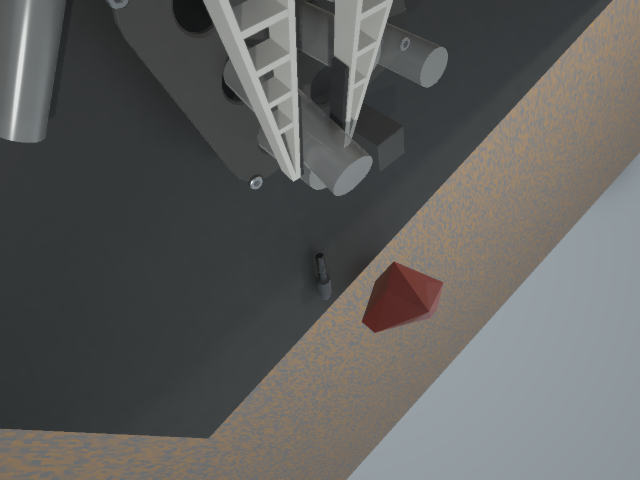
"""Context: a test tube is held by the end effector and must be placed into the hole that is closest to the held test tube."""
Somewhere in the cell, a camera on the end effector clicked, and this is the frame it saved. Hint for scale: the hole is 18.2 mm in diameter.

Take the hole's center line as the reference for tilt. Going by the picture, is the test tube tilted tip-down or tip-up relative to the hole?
tip-up
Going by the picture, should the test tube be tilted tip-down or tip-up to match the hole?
tip-down
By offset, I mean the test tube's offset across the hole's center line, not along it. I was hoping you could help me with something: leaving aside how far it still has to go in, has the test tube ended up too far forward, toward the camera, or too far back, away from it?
forward
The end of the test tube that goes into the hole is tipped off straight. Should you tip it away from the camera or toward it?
away
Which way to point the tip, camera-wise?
Away from the camera.
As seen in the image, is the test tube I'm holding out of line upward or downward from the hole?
upward
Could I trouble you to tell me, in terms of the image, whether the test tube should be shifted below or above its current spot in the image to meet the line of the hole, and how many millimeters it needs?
Below, 3.7 mm
